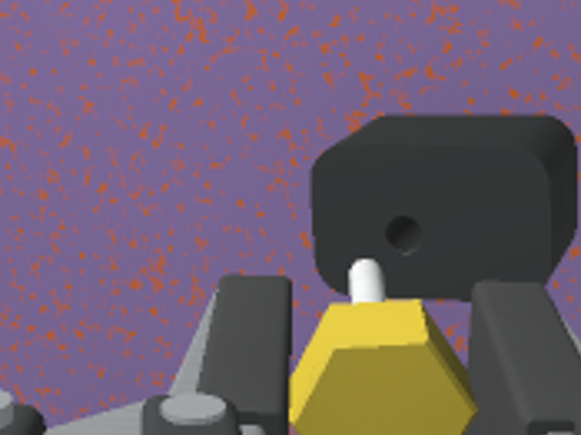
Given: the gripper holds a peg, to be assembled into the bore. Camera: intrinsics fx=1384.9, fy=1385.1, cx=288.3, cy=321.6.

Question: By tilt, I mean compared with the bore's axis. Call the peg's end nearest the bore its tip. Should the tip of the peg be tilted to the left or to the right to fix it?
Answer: The tip should be tilted to the right.

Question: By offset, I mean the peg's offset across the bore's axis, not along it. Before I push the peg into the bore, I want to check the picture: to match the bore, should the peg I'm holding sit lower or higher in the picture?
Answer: higher

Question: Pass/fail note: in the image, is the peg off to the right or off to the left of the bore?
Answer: Off to the left

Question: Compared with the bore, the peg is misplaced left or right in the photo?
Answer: Left
